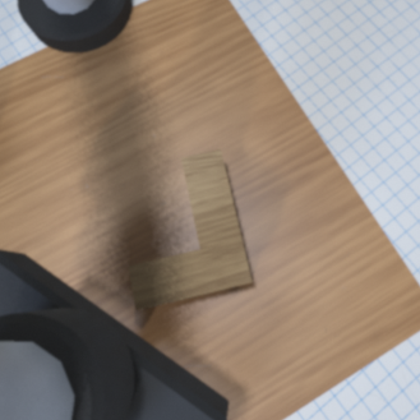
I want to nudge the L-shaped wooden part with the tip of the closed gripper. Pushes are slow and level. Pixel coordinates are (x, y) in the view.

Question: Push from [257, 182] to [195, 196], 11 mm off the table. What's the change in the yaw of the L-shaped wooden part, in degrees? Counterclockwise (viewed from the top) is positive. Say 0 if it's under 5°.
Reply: 30
